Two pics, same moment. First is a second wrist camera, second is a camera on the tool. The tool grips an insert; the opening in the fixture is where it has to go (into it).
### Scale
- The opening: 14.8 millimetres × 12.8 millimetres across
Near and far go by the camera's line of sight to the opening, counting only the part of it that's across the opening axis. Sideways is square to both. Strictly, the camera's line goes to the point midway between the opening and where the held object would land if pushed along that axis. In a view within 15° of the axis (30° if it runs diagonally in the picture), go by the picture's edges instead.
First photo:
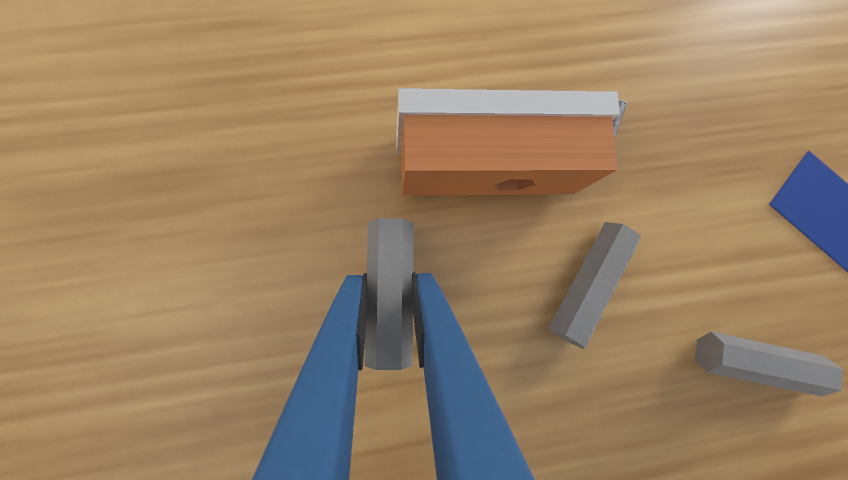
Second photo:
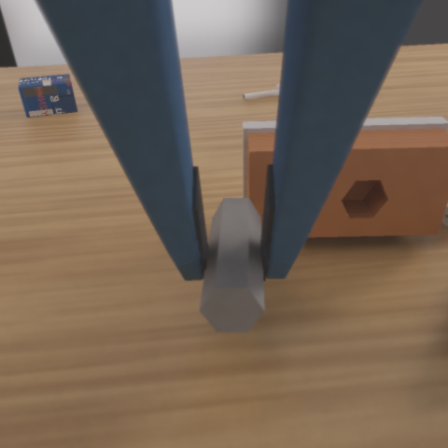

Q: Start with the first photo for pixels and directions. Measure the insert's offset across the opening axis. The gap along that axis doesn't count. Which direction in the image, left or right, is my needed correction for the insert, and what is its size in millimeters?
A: Right, 40 mm
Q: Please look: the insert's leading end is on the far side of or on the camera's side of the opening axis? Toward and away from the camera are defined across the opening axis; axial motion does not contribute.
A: Camera's side
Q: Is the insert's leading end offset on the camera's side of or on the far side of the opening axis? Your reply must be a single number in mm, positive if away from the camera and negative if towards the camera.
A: -8
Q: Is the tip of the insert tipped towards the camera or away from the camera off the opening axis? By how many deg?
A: 0°
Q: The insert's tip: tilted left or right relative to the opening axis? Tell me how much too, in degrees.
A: 2° right
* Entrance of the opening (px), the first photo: (514, 185)
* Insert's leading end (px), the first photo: (391, 222)
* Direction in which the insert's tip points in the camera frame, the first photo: [0.01, -0.99, 0.14]
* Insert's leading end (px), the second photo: (236, 217)
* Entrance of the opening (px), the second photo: (364, 199)
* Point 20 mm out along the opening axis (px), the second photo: (381, 231)
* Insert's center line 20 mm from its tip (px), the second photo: (234, 253)
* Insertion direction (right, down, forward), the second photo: [0.00, -0.64, 0.77]
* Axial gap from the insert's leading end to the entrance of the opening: 12 mm
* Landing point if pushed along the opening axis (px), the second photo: (235, 199)
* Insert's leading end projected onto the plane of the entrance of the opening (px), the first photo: (390, 185)
